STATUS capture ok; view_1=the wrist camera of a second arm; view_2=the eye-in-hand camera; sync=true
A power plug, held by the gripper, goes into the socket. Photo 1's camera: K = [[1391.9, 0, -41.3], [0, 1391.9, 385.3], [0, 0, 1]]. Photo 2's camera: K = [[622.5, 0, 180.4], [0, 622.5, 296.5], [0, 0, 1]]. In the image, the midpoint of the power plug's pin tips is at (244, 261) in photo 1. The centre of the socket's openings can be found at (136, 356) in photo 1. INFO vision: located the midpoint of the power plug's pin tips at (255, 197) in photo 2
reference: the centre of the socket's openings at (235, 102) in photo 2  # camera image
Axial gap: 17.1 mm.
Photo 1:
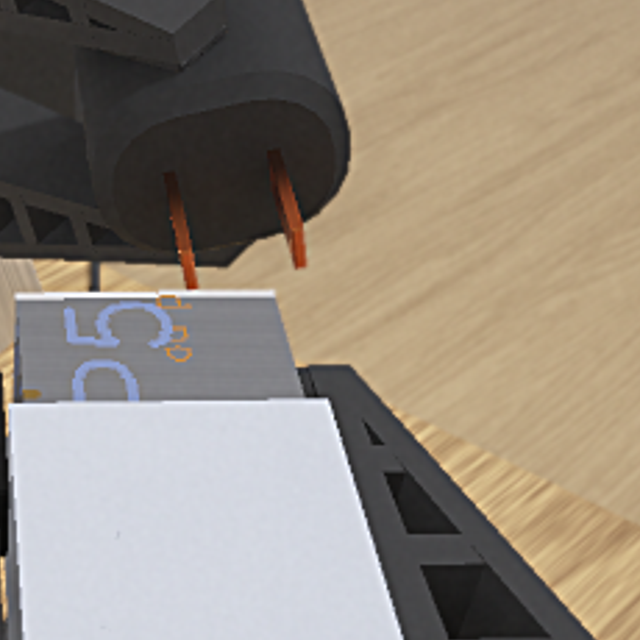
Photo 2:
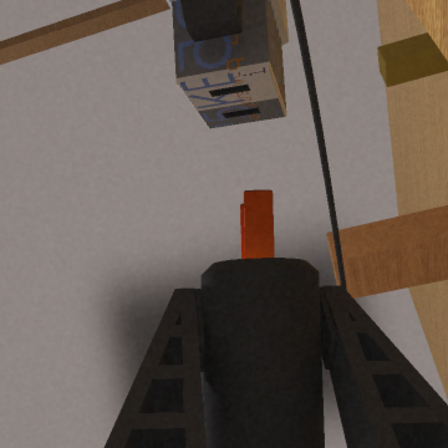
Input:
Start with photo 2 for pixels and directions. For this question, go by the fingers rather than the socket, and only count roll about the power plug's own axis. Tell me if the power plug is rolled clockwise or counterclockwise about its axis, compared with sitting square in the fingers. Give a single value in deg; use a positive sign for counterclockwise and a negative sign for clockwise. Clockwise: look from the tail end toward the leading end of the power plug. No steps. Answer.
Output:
3
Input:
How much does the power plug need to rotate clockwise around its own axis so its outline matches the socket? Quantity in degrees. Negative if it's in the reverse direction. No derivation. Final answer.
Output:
-14
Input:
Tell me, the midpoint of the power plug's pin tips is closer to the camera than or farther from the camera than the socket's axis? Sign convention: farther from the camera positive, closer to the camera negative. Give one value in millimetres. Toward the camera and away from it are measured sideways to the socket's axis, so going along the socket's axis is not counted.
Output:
14
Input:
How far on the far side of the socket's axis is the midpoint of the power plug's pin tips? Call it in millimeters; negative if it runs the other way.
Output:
14
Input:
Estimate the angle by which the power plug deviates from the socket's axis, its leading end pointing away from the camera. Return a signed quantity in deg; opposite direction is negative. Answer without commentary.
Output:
0
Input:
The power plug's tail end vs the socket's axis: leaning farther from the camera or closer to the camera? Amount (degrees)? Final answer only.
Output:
0 degrees
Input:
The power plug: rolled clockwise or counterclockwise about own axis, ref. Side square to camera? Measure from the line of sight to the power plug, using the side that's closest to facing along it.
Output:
clockwise
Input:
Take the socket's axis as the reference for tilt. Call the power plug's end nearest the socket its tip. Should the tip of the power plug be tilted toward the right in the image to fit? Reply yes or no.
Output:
no
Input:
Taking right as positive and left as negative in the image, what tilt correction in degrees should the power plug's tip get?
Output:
-2°
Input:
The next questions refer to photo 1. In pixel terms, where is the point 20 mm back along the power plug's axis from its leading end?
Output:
(218, 160)
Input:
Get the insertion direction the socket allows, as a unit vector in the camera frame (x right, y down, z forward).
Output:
[0.02, 0.67, -0.74]
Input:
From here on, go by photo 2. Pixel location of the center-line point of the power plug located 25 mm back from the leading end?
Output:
(258, 305)
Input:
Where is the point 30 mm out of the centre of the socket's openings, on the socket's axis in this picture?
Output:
(244, 243)
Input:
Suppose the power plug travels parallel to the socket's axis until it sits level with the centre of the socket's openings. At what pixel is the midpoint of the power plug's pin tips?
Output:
(250, 125)
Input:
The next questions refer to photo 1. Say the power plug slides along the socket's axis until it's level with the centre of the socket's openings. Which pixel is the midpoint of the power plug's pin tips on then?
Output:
(271, 359)
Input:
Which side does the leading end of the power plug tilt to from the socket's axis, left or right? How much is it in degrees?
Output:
1 degree left
